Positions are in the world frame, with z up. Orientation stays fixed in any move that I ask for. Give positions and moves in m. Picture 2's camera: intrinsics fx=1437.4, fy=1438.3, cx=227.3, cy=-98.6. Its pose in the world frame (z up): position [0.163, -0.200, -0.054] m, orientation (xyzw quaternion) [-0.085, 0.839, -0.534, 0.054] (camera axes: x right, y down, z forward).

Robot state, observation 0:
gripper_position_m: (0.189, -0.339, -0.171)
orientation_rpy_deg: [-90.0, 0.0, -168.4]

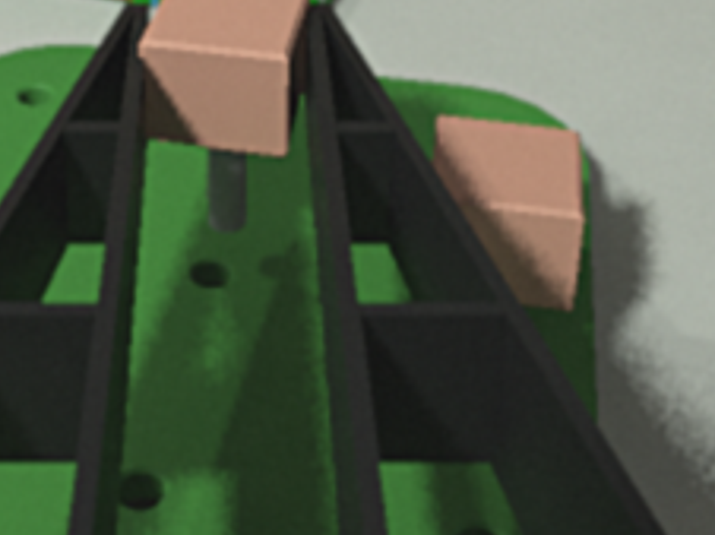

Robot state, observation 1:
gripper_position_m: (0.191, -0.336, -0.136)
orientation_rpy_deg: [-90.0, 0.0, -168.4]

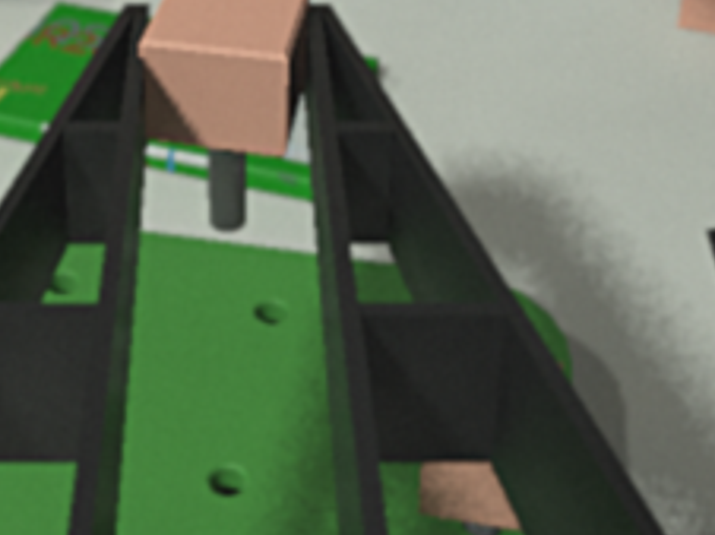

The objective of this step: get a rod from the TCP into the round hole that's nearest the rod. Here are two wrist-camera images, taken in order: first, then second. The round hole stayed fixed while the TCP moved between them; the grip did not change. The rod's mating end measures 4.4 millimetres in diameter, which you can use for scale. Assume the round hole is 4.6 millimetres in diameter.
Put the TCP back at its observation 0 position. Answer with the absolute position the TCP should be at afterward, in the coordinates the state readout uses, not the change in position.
(0.189, -0.339, -0.171)
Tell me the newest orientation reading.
[-90.0, 0.0, -168.4]
